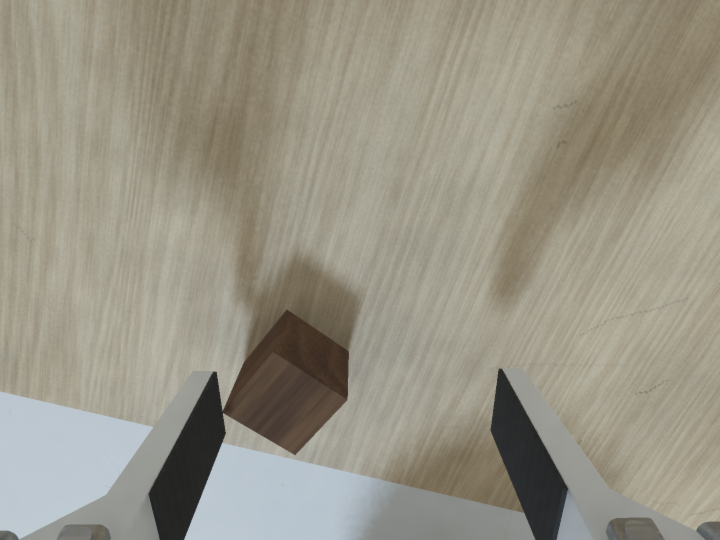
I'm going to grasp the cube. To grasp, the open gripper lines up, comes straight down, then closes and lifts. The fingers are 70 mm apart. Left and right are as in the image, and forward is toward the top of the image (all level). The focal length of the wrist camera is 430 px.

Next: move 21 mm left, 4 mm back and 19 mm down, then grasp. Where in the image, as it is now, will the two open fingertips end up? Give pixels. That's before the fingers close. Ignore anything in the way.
(173, 372) and (405, 370)

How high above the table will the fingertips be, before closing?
9 mm

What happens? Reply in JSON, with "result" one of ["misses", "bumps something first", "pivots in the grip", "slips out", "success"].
{"result": "success"}
